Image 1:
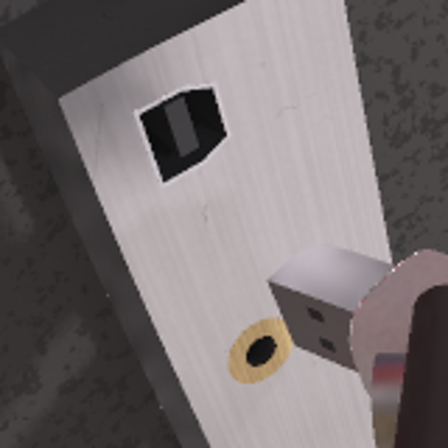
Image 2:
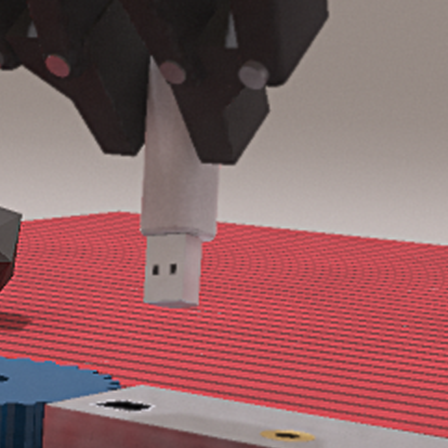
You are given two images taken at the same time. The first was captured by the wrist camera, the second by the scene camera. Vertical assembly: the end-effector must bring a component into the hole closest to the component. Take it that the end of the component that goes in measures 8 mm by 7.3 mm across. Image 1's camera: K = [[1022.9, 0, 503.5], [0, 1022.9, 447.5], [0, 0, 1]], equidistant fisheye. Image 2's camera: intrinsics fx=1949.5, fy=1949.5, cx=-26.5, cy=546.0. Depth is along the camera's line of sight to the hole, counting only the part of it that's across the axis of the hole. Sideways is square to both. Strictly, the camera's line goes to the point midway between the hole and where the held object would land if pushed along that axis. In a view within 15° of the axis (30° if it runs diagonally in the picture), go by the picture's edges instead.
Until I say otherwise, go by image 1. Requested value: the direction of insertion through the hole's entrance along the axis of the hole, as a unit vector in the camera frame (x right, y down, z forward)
[-0.66, -0.59, 0.47]

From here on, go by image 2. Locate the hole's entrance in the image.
[125, 405]

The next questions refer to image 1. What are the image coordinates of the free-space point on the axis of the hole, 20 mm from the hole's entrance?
[291, 219]

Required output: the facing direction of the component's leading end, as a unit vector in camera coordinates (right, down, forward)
[-0.79, -0.34, 0.50]

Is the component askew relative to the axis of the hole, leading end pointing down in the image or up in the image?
down

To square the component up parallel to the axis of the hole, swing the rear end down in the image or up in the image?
down

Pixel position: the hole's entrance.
[185, 130]

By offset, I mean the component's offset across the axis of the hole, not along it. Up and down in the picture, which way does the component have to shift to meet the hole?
Up

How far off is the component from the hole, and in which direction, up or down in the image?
3.7 mm down

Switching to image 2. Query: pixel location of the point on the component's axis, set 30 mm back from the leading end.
[183, 135]

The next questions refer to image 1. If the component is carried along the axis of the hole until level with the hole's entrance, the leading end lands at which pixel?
[206, 197]

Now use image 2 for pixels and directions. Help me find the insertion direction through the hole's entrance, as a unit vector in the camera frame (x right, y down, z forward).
[-0.04, 0.96, 0.26]

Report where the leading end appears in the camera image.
[173, 305]

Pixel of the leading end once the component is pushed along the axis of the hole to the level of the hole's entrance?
[166, 413]

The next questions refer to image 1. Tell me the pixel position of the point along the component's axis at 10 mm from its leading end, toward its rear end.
[384, 317]

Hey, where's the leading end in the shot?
[306, 288]

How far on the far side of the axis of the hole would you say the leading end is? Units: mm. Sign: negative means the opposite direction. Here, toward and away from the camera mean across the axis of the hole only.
8.0

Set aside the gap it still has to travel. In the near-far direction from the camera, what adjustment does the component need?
Move it nearer the camera.

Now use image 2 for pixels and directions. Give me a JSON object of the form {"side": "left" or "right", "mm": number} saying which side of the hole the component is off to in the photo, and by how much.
{"side": "right", "mm": 7.3}

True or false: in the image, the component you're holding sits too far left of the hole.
False
